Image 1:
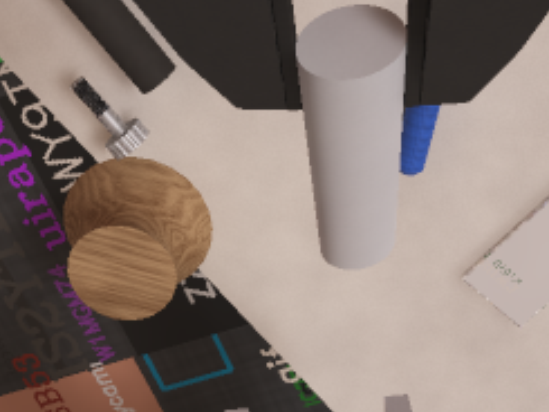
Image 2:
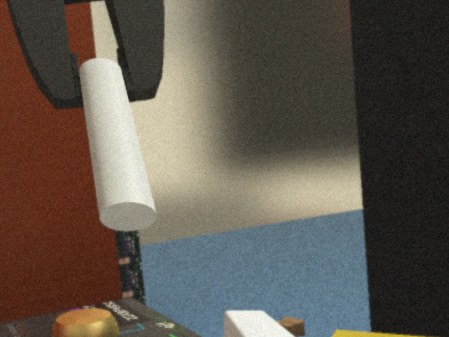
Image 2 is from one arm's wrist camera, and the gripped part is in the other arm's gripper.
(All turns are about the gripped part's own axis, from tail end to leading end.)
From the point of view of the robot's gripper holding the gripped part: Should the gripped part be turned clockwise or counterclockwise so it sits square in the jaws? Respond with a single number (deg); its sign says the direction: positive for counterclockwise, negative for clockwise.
-14
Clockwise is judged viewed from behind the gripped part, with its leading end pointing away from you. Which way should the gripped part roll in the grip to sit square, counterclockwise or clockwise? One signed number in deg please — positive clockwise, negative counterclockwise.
14
